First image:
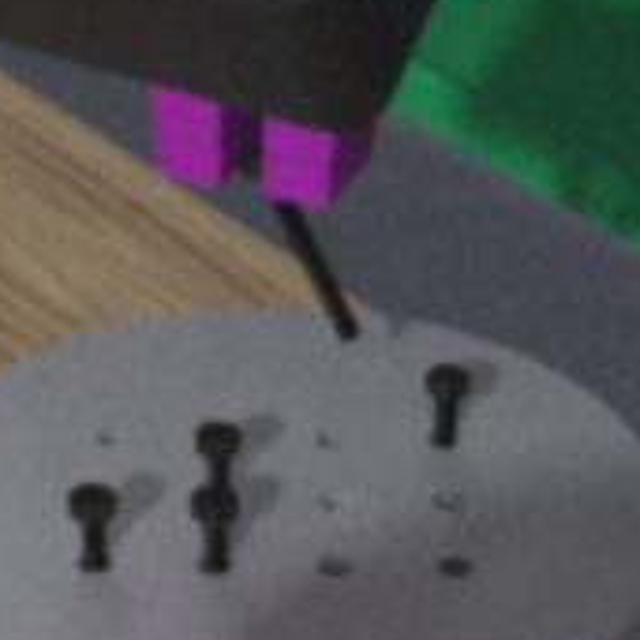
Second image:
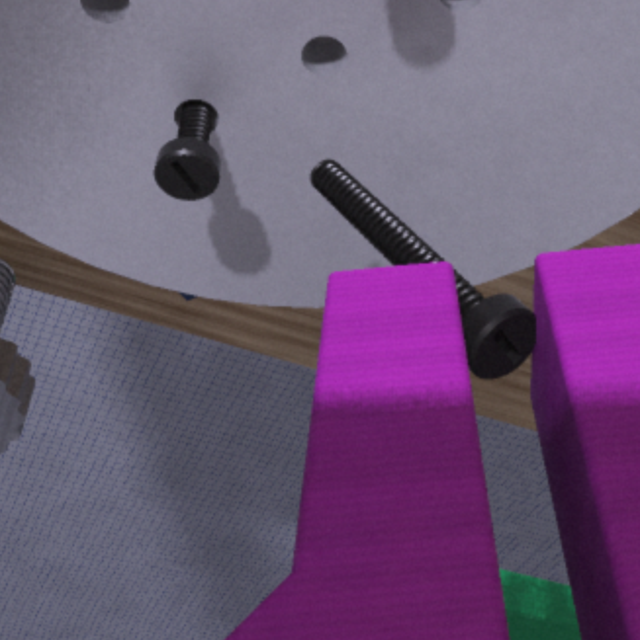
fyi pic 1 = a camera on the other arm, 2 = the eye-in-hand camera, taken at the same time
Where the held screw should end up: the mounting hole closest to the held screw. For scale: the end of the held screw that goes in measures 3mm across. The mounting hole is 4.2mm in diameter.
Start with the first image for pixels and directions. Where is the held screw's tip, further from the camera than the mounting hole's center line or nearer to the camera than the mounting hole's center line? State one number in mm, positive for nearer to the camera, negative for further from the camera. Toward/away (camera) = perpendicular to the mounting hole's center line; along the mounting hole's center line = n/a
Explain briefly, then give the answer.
The first image: tip at [351, 337], mounting hole at [332, 438]
The second image: tip at [324, 173], mounting hole at [324, 56]
Let g be the gap along the axis, d the offset away from the first image's camera, and s the offset to the right in the first image
s ≈ 2.0 mm
In the first image it looks 12.4 mm out along the axis: 0.85 g + 0.52 d = 12.4
In the second image it looks -0.1 mm across the axis (right is positive): 0.46 d - 0.89 s = -0.1
Solving: g = 12.4 mm, d = 3.7 mm
Final answer: -3.7
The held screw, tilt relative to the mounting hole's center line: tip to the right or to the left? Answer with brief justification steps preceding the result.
Tip at [351, 337]
20 mm back along its center line: [279, 195]
If it were straight, that would be at [357, 186]
The difference has a component of 78.2 px to the left
At about 8.49 px/mm, that's 78.2 / 8.49 = 9.2 mm
Its rear end leans asin(9.2 / 20) = 27° that way, so its tip points to the right
Final answer: right
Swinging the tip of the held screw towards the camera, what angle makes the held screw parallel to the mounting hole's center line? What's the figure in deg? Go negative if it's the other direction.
-7
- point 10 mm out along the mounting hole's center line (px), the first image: [334, 368]
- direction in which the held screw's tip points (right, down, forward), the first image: [0.46, 0.77, 0.44]
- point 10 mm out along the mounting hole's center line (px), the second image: [324, 117]
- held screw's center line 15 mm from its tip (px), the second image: [418, 262]
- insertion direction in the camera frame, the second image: [-0.06, -0.64, 0.76]
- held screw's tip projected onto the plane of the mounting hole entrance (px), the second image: [323, 95]
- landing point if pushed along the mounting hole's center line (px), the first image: [348, 423]
